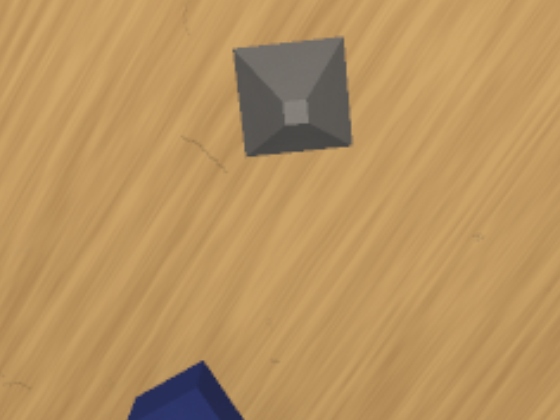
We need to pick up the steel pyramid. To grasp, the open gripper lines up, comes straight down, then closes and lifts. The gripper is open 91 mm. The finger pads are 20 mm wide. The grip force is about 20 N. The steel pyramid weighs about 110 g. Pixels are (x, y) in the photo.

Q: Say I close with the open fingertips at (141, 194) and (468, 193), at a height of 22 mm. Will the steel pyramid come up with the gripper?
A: No
